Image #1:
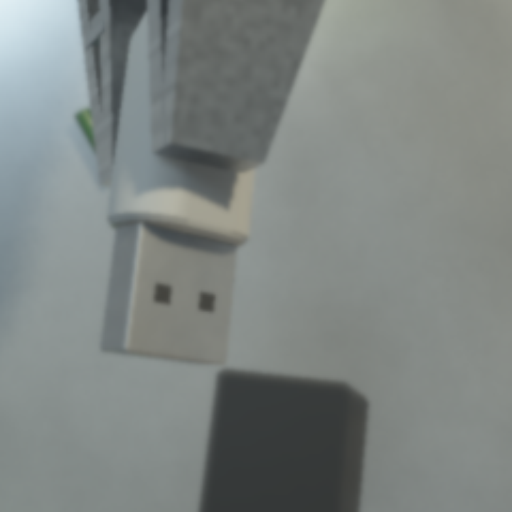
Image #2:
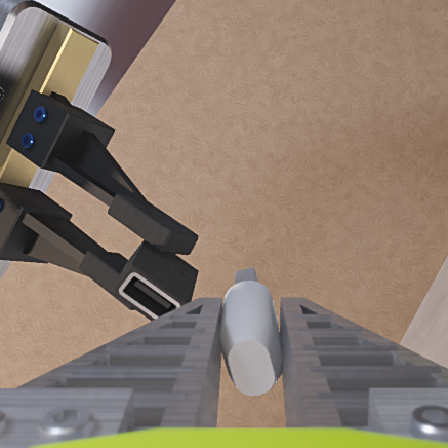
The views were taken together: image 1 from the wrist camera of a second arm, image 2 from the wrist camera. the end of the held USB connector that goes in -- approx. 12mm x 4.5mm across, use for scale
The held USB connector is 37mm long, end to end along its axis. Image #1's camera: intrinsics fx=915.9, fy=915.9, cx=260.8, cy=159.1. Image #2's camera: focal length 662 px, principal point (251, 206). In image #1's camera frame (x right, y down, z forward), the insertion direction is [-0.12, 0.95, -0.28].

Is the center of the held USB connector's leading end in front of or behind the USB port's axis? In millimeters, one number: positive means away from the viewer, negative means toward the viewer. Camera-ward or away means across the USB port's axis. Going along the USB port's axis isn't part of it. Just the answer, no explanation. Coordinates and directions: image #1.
20

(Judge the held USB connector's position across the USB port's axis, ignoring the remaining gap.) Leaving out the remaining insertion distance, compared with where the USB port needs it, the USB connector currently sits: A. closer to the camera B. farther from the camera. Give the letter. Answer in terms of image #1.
B

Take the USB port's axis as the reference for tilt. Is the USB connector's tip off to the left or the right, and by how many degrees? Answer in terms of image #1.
The right, 2°

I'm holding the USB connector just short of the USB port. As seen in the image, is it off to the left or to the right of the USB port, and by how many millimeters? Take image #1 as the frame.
To the left, 12 mm

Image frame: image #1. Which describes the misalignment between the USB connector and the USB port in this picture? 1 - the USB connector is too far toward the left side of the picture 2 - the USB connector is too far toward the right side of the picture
1

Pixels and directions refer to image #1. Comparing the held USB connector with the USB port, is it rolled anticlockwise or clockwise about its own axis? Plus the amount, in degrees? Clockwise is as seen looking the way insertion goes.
Clockwise, 37°

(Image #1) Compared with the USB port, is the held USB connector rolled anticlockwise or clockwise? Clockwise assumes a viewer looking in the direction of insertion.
Clockwise

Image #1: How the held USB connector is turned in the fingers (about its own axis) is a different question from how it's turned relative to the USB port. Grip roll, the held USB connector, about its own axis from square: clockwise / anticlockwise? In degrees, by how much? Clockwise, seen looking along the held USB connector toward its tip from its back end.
Anticlockwise, 15°
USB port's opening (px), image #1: (301, 383)
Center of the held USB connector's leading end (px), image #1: (164, 358)
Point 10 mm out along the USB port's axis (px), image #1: (315, 250)
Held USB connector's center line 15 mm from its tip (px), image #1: (181, 205)
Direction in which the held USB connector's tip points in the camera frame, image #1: [-0.09, 0.96, -0.27]
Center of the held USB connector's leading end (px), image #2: (251, 293)
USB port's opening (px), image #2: (149, 298)
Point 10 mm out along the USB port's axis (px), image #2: (142, 316)
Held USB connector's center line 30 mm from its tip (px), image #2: (251, 350)
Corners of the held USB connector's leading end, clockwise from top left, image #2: (234, 271), (254, 266), (267, 315), (248, 320)
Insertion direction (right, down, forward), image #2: [0.01, -0.25, 0.97]
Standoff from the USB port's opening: 2 mm
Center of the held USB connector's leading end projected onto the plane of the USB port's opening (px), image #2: (251, 291)
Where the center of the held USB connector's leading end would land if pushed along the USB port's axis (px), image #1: (161, 376)

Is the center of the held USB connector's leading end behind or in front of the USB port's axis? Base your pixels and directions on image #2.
In front

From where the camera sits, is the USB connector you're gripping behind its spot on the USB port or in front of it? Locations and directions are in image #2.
In front
